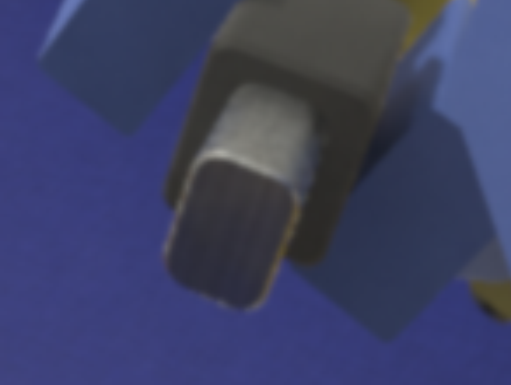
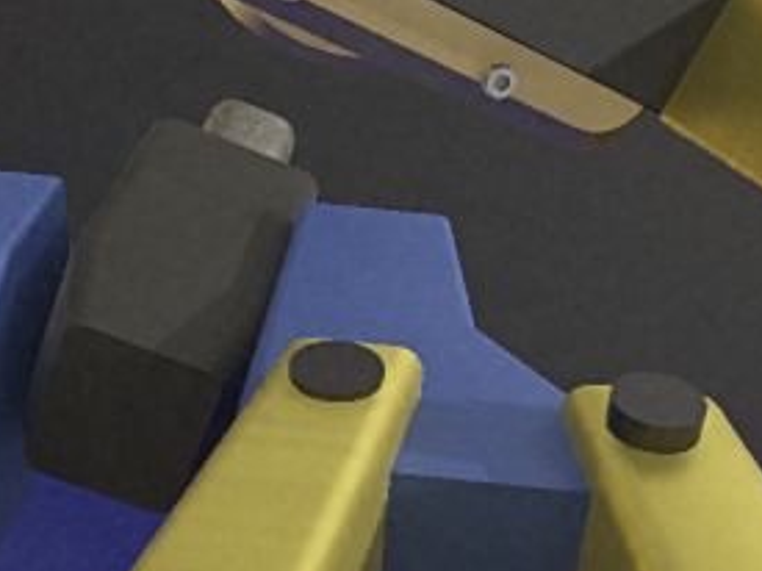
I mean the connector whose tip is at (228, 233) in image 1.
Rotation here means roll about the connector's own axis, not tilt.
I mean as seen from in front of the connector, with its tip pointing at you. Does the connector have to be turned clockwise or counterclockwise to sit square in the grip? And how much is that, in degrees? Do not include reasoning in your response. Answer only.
18 deg clockwise
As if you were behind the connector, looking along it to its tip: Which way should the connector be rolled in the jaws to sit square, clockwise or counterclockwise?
Counterclockwise
